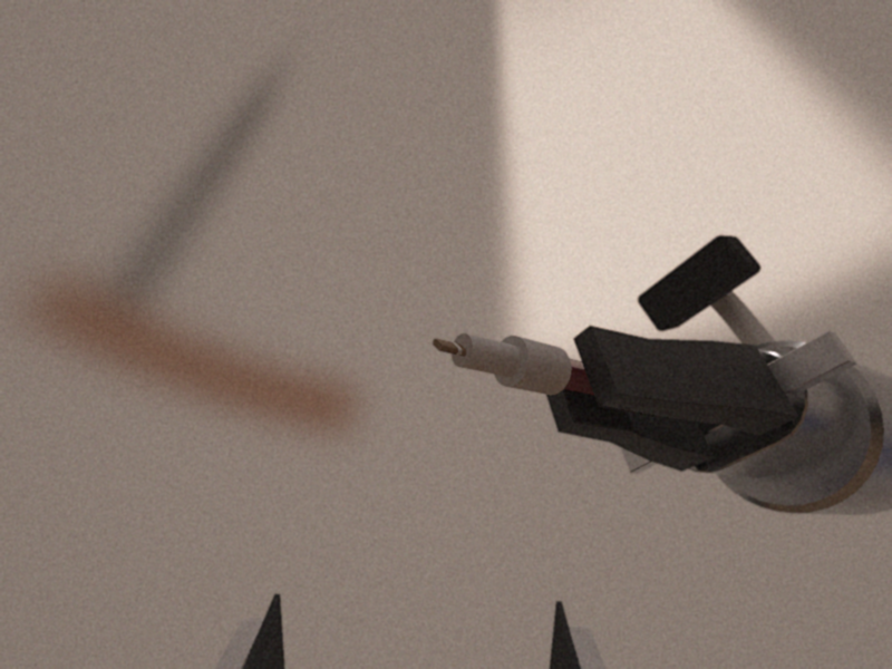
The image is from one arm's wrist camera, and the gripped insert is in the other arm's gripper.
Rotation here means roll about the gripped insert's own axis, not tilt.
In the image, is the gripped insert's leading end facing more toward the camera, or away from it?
toward
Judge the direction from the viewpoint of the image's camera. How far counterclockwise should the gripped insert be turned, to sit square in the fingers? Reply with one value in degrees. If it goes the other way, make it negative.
-30.5
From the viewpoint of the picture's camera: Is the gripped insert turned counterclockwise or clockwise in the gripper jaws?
counterclockwise
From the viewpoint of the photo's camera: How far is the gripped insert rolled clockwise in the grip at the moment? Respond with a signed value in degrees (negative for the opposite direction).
-30.5
